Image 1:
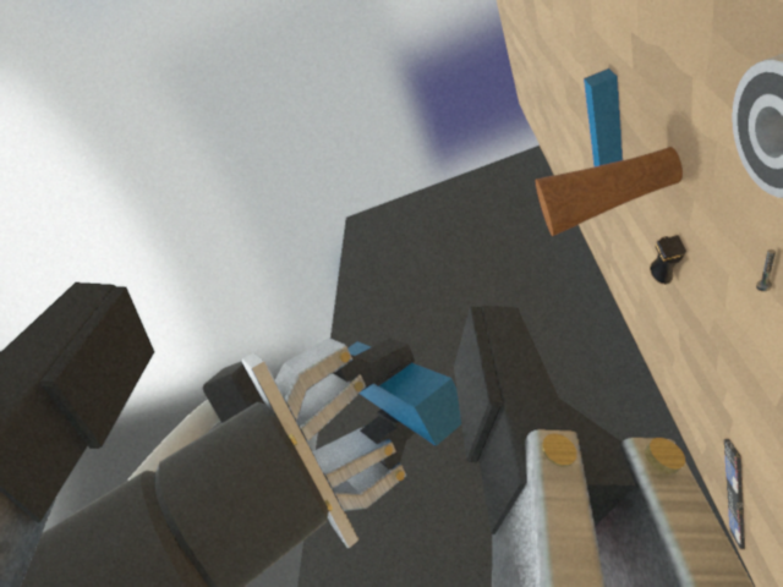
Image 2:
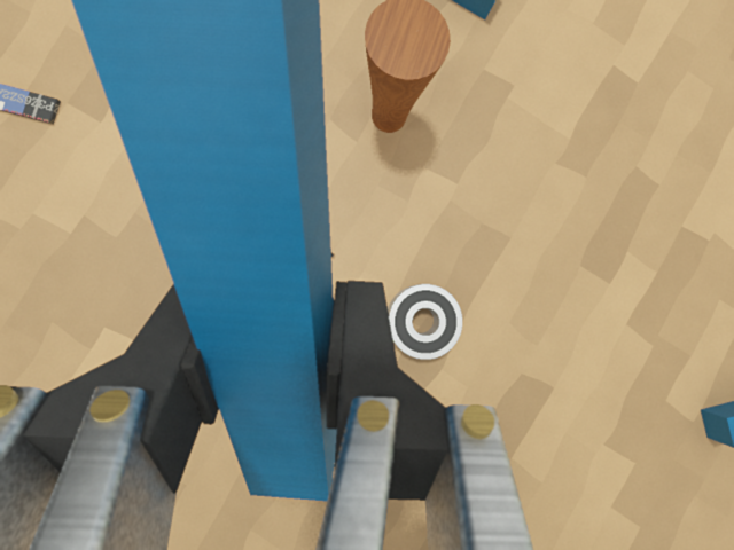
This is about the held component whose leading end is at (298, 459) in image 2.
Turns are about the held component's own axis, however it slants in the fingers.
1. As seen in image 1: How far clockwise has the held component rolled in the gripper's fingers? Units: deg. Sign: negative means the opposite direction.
-4
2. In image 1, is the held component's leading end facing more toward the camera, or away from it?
toward
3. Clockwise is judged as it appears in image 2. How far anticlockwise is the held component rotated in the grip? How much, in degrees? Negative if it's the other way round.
-4
